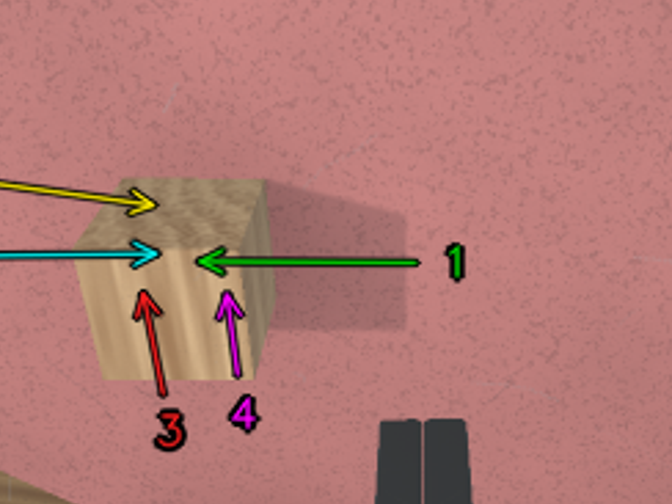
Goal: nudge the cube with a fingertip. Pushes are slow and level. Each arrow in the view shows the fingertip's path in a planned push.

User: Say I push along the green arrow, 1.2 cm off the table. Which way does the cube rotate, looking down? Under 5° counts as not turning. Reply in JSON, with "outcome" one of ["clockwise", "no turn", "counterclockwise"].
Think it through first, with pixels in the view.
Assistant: The push goes from (416, 262) to (200, 261).
In the view, it goes mostly left.
The center of mass is at (186, 276). Projected to the push's height, it's at (193, 261).
The push's line passes through the center of mass.
Pushing left, through the center of mass, slides it with almost no turn.
Answer: {"outcome": "no turn"}
